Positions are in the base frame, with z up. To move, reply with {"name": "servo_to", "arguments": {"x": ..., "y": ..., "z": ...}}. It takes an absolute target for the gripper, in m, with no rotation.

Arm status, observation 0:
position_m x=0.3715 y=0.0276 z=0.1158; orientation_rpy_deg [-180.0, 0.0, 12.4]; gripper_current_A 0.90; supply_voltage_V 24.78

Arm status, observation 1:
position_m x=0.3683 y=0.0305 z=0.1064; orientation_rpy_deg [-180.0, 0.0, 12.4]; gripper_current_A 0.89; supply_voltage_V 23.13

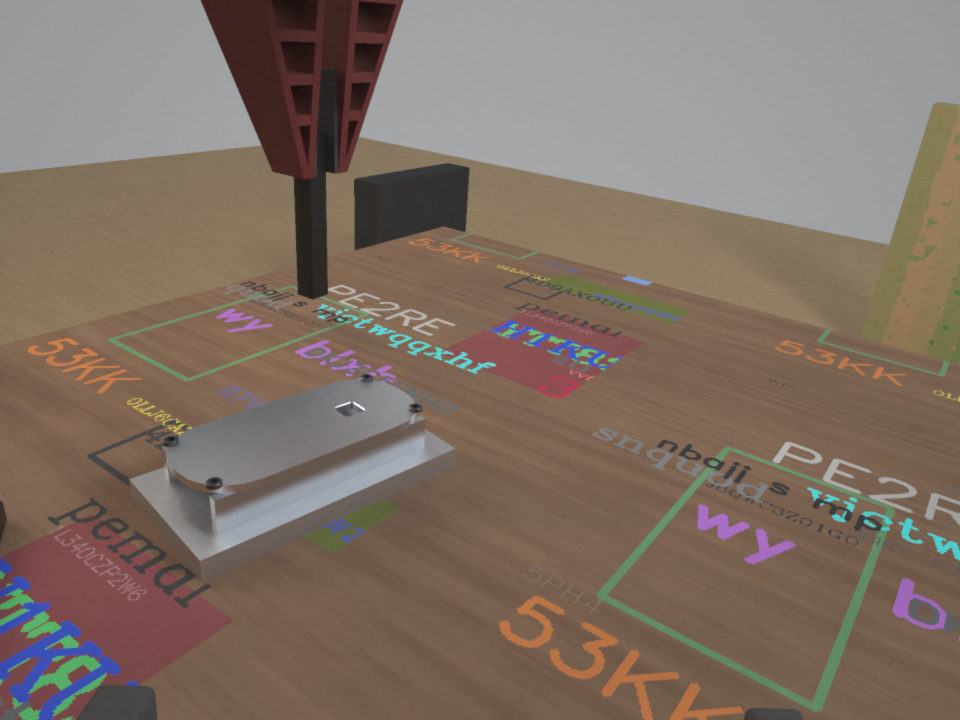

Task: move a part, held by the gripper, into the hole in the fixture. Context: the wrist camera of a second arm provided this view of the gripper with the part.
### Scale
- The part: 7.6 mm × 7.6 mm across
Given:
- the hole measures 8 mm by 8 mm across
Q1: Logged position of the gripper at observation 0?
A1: x=0.3715 y=0.0276 z=0.1158
